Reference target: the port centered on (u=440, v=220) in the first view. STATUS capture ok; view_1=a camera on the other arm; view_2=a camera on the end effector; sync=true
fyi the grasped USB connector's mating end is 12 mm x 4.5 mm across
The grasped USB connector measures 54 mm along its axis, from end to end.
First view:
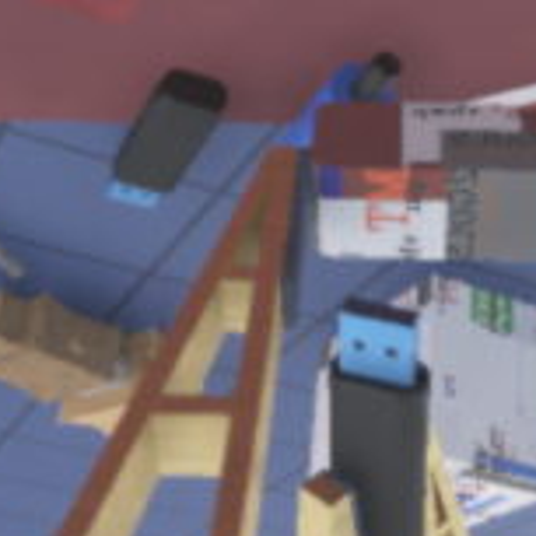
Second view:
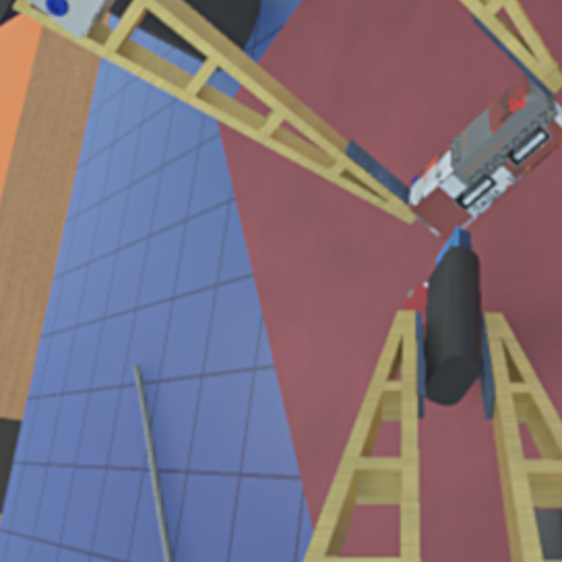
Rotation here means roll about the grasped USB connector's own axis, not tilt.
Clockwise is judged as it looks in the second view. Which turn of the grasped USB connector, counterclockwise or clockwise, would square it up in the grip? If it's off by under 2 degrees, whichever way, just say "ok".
Counterclockwise

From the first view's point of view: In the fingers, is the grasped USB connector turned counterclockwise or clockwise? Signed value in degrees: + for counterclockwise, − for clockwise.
24.6

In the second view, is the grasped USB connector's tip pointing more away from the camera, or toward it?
Away

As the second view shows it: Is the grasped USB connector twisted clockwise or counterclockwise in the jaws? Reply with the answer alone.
Clockwise
